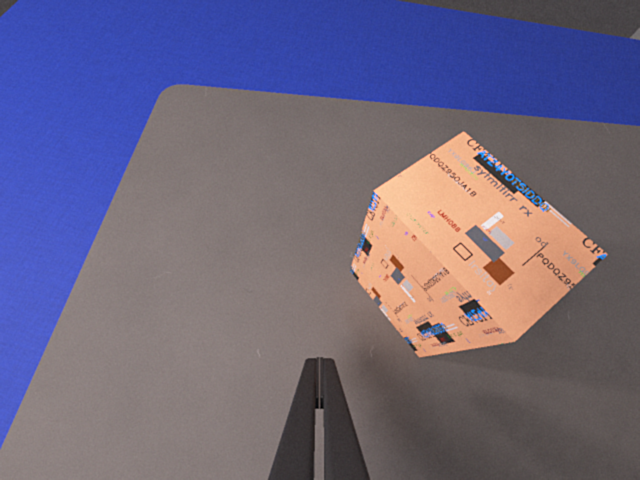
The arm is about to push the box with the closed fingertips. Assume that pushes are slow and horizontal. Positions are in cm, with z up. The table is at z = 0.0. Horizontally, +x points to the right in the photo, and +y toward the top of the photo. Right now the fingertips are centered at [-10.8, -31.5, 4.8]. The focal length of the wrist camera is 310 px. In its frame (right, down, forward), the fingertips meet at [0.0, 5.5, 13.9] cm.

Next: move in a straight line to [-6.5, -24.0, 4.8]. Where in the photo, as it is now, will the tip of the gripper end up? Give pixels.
[399, 214]

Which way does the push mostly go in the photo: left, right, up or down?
up

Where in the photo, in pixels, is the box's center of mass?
[437, 265]

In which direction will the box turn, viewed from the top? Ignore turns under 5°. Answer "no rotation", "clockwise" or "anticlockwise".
clockwise

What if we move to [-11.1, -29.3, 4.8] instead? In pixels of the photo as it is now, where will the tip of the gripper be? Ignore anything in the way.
[313, 313]

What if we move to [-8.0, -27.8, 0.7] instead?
[364, 300]
